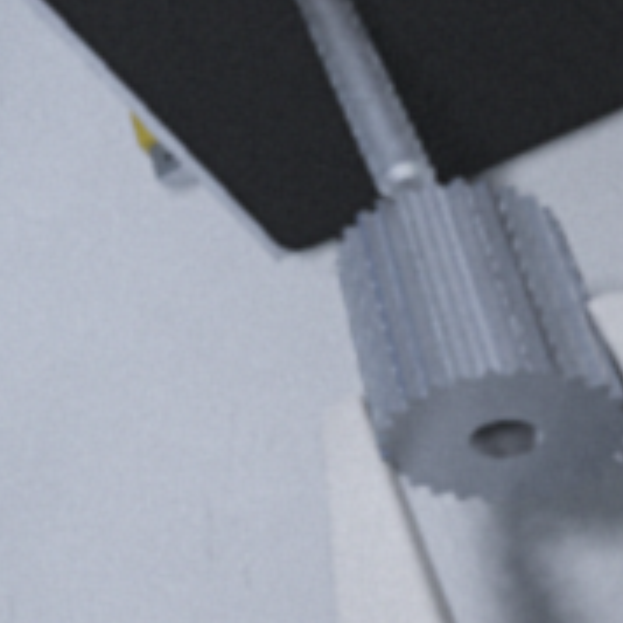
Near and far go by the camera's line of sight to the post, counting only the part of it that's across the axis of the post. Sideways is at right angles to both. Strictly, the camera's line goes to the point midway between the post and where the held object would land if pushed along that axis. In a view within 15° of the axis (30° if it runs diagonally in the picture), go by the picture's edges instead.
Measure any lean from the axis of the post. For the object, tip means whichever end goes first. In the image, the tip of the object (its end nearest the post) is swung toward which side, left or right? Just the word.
right

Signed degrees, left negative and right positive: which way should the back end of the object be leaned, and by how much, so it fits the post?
+6°

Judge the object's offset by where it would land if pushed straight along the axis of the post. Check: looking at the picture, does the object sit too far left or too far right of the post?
Too far right

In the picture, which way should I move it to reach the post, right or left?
left

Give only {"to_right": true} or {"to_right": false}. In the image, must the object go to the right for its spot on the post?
{"to_right": false}

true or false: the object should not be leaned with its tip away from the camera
true

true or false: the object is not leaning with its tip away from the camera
false

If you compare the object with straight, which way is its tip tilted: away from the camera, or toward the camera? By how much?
Away from the camera, 5 degrees
